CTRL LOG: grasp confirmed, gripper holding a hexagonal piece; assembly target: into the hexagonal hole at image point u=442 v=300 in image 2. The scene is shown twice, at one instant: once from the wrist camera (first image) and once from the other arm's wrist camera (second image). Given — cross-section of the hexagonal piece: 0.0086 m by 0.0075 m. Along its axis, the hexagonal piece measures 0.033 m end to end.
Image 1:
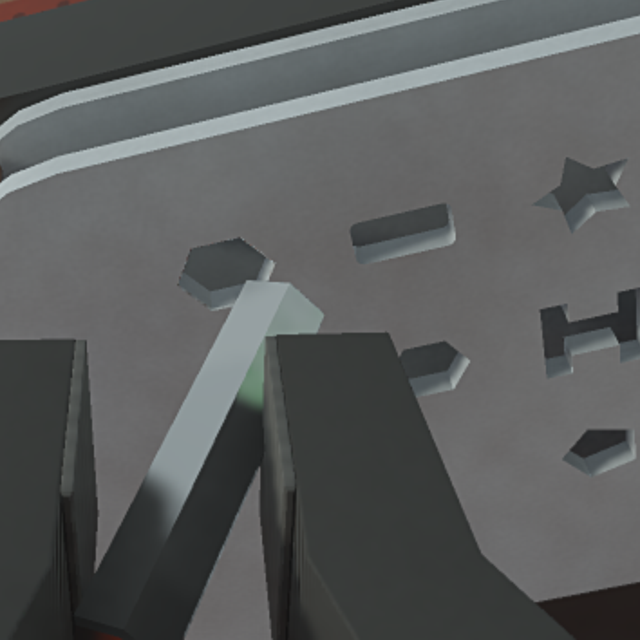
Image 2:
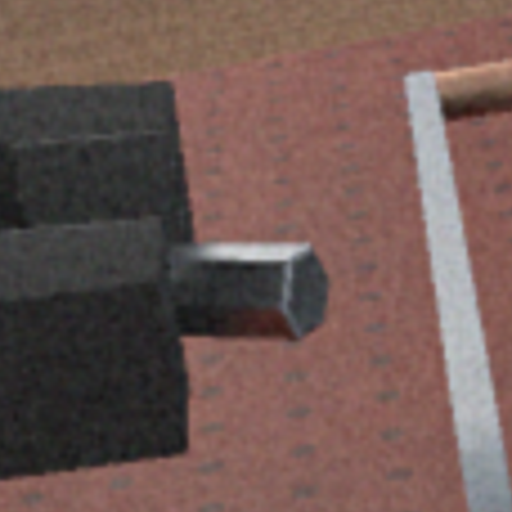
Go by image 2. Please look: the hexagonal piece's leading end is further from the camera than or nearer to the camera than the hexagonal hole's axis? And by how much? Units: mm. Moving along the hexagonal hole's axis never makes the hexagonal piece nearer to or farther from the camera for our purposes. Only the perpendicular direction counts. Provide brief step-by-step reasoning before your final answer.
Image 2: leading end at x=309, y=292, hexagonal hole at x=442, y=300
Image 1: leading end at x=282, y=307, hexagonal hole at x=225, y=274
Let g be the gap along the axis, d the offset away from image 2's camera, and s the offset downward in image 2
s ≈ -2.7 mm
In image 2 it looks 11.5 mm out along the axis: 1.0 g - 0.01 d = 11.5
In image 1 it looks 4.7 mm across the axis (right is positive): -0.87 d + 0.5 s = 4.7
Solving: g = 11.4 mm, d = -7.0 mm
Final answer: 7.0 mm nearer

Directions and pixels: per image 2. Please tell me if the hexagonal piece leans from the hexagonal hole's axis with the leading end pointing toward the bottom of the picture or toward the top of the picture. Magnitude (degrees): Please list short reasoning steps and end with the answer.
Leading end at x=309, y=292
10 mm back along its center line: x=214, y=291
If it were straight, that would be at x=198, y=311
The difference has a component of 18.2 px toward the top of the picture
At about 11.14 px/mm, that's 18.2 / 11.14 = 1.6 mm
Its rear end leans asin(1.6 / 10) = 9° that way, so its leading end points toward the bottom of the picture
Final answer: 9° down

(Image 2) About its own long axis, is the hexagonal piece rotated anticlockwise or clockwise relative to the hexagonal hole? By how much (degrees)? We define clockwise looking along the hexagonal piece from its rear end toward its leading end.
7° anticlockwise

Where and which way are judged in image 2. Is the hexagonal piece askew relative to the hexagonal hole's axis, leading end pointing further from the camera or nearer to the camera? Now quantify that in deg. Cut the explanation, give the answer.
27° nearer
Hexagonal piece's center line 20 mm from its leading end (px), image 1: x=192, y=497
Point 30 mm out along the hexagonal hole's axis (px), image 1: x=258, y=533
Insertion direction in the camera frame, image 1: [-0.06, -0.55, 0.83]
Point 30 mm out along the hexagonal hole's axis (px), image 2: x=122, y=355
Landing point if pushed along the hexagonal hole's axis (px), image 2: x=437, y=270
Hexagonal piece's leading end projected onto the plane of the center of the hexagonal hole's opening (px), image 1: x=267, y=225
